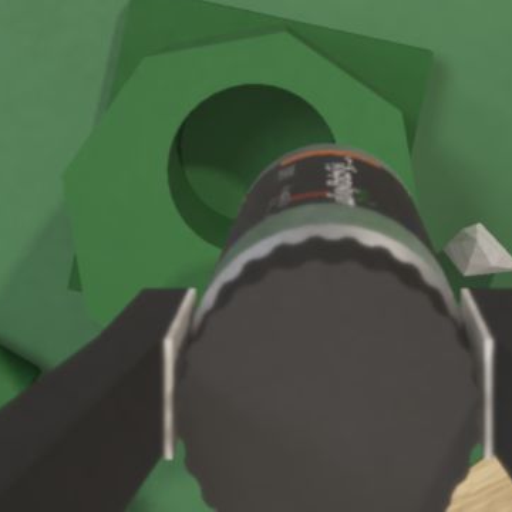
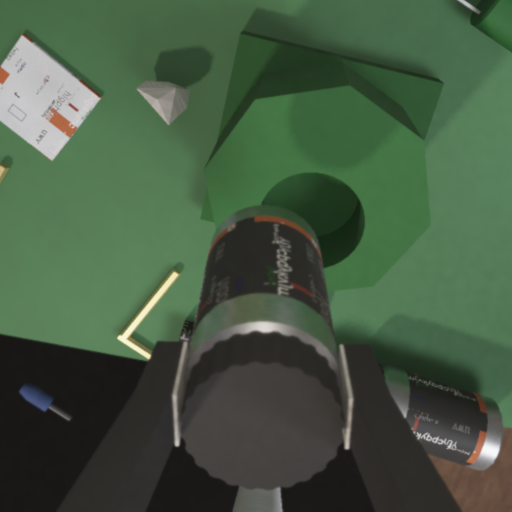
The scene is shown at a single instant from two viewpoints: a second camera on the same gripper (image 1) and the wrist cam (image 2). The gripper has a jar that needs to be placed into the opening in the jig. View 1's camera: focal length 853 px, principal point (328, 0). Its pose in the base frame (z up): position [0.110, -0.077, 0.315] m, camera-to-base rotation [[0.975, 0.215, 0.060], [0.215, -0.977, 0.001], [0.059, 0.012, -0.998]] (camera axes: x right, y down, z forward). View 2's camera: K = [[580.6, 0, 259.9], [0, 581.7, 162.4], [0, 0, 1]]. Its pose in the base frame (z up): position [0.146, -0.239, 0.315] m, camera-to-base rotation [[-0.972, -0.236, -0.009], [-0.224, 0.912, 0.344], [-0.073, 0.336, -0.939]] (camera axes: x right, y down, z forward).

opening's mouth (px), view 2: (311, 222)
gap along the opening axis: 42.4 mm
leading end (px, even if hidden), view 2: (264, 253)
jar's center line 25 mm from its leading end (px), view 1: (328, 265)
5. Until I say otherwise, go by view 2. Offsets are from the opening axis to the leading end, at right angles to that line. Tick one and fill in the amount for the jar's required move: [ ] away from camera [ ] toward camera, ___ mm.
Away from camera, 5.8 mm
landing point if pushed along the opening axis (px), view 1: (319, 190)
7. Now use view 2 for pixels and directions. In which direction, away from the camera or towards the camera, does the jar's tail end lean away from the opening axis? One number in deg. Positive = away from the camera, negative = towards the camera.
1
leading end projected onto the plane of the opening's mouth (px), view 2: (270, 208)
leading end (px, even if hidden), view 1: (328, 232)
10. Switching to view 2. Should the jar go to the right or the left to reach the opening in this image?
The right
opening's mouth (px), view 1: (254, 169)
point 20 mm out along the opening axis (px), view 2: (311, 242)
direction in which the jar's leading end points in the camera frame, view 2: [0.01, -0.35, 0.94]
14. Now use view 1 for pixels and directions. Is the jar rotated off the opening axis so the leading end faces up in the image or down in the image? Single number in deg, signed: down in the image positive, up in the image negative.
1
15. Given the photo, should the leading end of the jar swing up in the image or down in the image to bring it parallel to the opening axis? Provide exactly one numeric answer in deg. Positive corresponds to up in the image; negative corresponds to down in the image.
1
